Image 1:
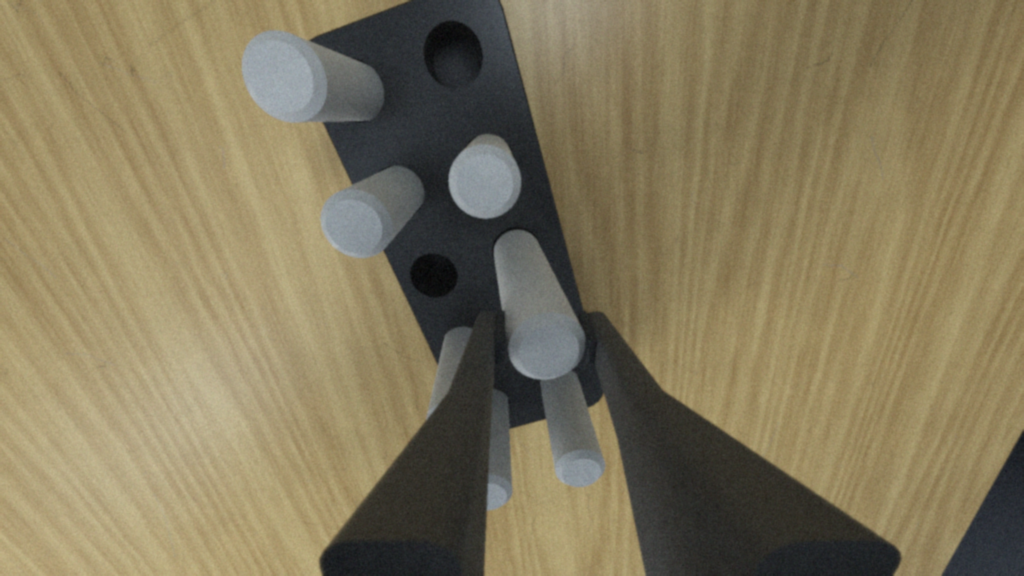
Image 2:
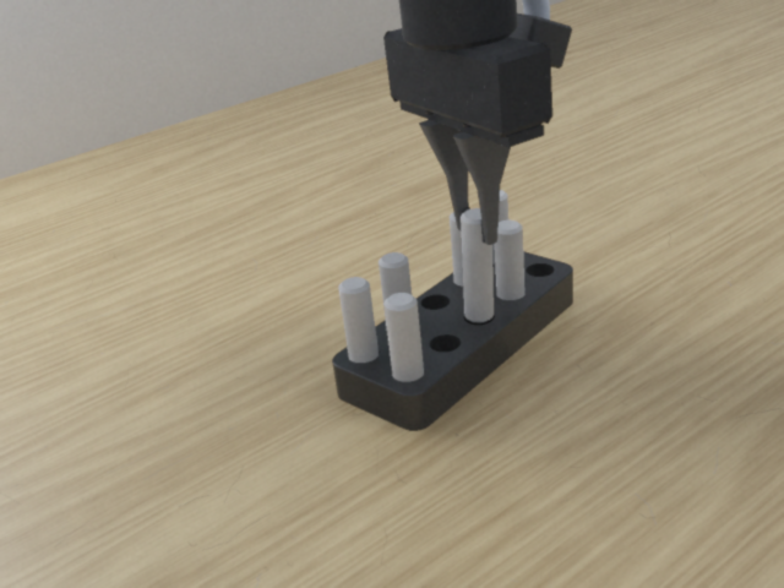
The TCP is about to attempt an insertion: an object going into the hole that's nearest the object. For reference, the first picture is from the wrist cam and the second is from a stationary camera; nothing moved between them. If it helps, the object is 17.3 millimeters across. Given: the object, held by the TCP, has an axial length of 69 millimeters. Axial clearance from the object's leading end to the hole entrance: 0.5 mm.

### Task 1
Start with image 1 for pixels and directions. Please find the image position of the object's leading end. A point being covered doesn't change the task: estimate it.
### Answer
[516, 250]
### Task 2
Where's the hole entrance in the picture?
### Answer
[516, 250]
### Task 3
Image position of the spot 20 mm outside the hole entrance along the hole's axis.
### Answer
[519, 269]
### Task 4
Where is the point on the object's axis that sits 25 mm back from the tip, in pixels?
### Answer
[524, 275]
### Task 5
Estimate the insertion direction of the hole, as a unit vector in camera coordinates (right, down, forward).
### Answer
[-0.04, -0.40, 0.91]
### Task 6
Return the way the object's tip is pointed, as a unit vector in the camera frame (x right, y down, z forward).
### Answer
[-0.09, -0.41, 0.91]
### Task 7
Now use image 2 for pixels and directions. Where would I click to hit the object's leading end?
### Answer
[479, 316]
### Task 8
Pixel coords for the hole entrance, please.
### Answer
[479, 316]
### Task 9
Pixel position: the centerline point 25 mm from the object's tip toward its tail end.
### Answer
[478, 280]
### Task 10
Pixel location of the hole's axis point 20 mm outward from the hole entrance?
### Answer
[477, 288]
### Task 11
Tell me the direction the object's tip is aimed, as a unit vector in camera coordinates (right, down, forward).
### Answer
[0.07, 0.84, 0.53]
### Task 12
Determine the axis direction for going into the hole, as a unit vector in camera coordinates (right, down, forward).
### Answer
[0.10, 0.87, 0.49]
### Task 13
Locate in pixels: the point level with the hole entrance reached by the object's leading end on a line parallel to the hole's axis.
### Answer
[479, 316]
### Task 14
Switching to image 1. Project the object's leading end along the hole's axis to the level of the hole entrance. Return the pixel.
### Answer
[516, 250]
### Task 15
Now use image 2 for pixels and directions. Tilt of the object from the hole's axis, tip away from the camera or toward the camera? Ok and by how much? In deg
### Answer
3° away
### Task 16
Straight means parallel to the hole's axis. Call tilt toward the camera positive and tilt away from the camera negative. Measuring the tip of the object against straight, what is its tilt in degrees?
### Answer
-3°
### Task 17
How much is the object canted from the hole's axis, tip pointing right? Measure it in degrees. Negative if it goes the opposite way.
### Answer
-1
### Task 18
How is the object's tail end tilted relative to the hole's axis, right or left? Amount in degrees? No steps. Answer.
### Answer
1° right
